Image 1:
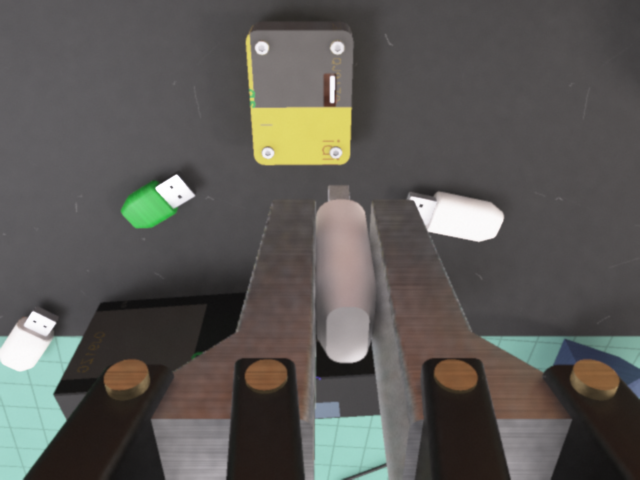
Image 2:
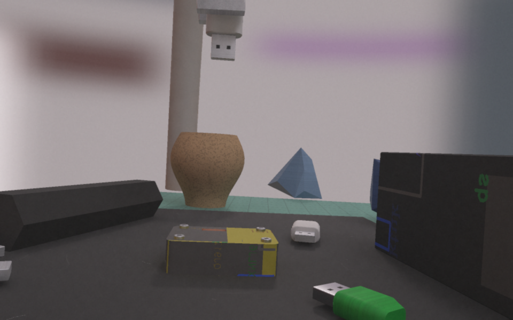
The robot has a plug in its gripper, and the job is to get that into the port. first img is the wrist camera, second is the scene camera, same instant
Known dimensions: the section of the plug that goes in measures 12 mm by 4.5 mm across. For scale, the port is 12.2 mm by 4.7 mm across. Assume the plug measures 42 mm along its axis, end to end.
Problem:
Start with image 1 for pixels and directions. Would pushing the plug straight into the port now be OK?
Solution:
Yes. It's lined up and straight, so slide it straight in.

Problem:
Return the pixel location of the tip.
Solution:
(338, 208)

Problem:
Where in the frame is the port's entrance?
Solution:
(329, 90)

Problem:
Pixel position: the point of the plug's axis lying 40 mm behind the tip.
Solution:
(346, 325)

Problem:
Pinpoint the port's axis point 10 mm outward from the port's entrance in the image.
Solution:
(330, 99)

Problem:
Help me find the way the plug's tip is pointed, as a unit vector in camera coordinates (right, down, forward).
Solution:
[-0.01, -0.55, 0.84]

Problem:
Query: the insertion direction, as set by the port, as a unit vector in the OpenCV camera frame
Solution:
[-0.01, -0.55, 0.84]

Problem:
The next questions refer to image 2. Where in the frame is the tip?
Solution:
(222, 59)

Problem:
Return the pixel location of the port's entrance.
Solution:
(214, 229)

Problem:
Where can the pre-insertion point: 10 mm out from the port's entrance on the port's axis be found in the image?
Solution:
(215, 210)

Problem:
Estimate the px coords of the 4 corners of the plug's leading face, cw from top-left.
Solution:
(210, 57), (234, 59), (234, 61), (210, 59)

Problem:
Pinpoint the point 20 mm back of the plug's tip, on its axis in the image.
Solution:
(224, 19)

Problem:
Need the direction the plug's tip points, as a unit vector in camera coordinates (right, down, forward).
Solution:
[-0.05, 1.00, 0.02]

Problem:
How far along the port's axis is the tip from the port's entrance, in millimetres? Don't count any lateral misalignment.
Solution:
86.2 mm

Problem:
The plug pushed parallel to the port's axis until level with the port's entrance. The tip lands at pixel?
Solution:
(213, 229)

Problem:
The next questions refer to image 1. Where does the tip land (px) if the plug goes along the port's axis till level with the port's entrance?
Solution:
(329, 90)
